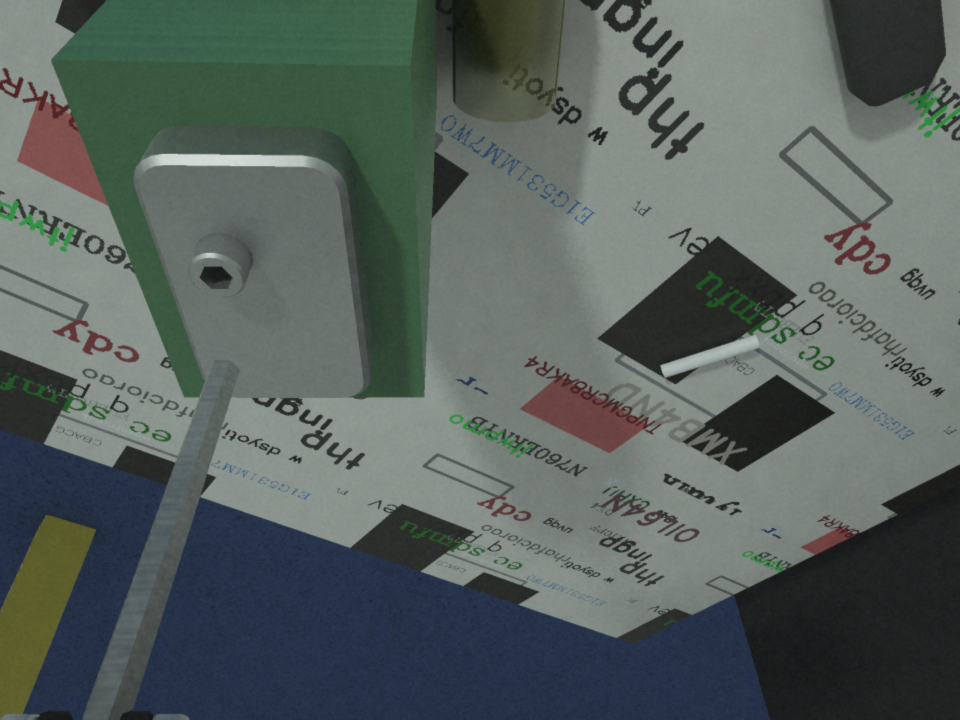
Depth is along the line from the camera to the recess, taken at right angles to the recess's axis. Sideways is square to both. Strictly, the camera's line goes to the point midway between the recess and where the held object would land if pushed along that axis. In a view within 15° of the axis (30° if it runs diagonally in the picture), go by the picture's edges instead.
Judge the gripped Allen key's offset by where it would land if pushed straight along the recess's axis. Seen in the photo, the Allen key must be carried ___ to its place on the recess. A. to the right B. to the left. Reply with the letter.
B
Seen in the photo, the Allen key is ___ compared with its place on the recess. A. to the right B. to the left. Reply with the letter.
A
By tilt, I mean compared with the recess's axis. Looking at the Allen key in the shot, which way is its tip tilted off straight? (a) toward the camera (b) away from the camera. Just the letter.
b
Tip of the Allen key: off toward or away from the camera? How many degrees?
Away, 5.3°
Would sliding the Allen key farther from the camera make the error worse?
Yes
